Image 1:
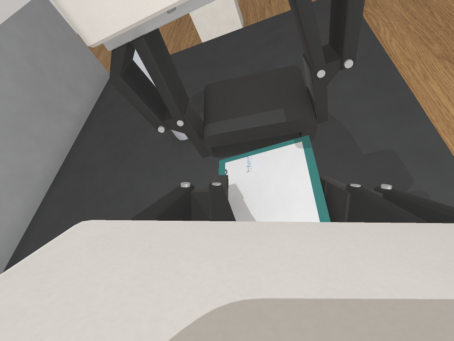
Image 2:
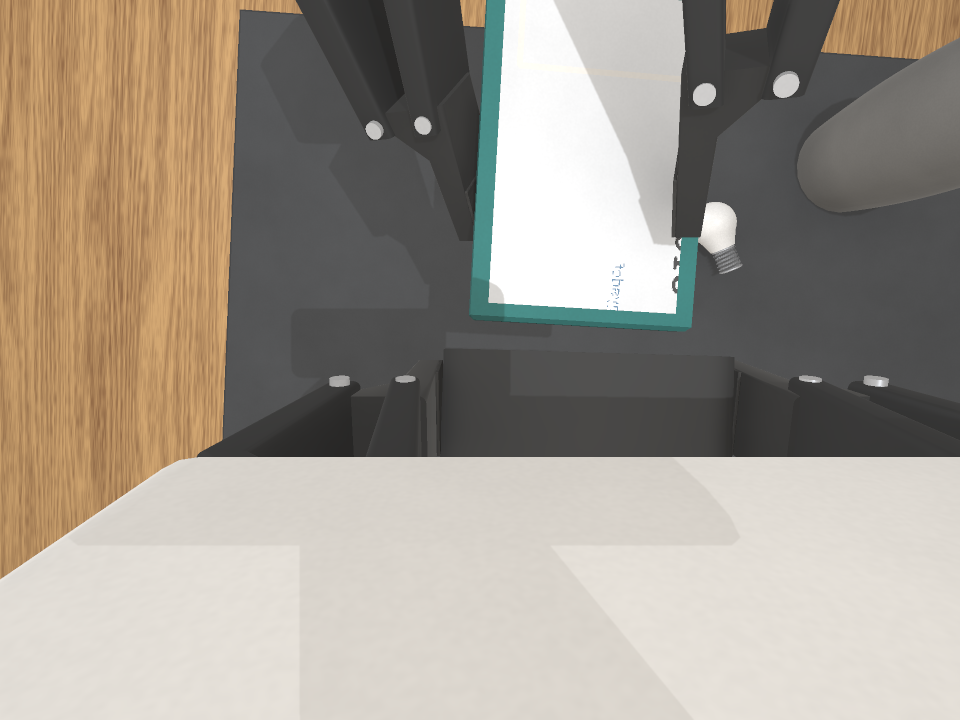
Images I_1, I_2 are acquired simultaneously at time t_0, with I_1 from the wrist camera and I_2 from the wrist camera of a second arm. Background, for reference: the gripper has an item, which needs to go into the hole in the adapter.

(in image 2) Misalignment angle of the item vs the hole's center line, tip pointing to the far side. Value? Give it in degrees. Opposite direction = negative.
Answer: 4
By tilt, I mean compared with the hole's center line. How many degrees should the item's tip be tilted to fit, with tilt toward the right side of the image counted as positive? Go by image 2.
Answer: 2°
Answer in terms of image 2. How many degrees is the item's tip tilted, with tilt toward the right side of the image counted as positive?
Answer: -2°
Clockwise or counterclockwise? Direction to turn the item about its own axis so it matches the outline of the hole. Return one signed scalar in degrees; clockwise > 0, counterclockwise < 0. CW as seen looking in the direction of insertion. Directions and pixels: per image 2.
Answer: 12
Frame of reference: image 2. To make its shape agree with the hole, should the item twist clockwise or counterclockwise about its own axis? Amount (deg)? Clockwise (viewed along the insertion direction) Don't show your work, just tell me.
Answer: 12° clockwise
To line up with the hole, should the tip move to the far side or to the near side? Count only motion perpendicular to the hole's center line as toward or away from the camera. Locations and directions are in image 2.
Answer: Far side
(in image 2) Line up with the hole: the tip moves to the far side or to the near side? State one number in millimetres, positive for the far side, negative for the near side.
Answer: 2
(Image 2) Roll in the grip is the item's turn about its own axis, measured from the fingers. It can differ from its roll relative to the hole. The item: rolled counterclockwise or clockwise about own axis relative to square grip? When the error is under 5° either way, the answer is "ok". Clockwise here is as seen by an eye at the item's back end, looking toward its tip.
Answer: Counterclockwise
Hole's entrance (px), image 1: (255, 144)
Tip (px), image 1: (263, 151)
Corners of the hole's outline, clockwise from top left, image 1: (210, 147), (301, 132), (301, 141), (214, 155)
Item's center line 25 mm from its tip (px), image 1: (266, 181)
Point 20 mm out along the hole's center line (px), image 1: (258, 167)
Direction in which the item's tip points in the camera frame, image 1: [0.01, -0.82, 0.57]
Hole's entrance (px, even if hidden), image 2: (591, 354)
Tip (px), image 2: (577, 325)
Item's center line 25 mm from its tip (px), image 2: (583, 241)
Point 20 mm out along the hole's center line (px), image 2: (593, 288)
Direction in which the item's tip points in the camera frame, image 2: [-0.06, 1.00, 0.05]
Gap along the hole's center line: 8 mm
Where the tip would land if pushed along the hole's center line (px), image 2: (576, 354)
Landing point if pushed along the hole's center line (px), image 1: (261, 142)
